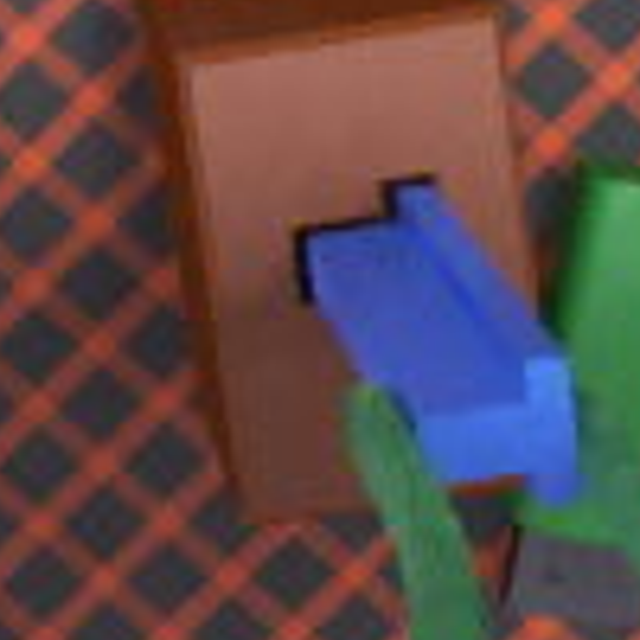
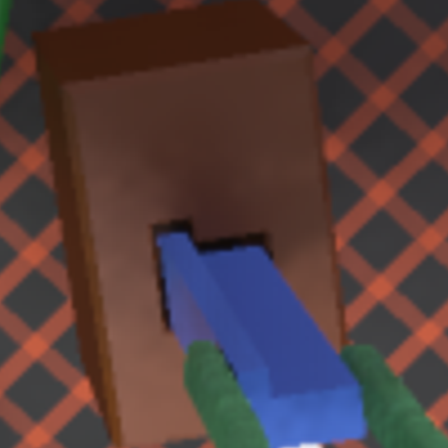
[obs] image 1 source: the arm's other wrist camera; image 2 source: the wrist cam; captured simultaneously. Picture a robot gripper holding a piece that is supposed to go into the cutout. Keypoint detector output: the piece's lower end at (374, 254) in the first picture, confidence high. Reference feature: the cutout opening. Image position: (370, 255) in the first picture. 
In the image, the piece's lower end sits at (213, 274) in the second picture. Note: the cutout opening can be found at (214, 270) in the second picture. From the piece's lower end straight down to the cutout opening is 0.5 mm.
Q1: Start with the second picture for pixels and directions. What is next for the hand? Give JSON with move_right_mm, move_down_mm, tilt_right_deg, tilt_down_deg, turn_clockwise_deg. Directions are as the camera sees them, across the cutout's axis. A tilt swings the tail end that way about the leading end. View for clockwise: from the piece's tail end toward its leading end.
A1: {"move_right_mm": 0.2, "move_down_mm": -0.3, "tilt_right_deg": 0, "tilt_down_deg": 0, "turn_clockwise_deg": 0}
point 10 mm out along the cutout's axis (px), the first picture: (399, 300)
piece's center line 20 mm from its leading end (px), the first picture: (437, 350)
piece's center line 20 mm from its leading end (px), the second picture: (259, 349)
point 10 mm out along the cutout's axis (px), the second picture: (237, 305)
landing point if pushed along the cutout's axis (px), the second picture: (212, 272)
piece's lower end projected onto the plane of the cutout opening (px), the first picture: (372, 252)

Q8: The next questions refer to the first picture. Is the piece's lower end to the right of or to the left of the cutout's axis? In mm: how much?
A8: 0 mm

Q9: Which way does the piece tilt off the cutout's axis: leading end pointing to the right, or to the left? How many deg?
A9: 0 deg

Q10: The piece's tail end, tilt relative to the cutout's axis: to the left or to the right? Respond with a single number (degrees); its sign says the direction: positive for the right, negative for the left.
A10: 0
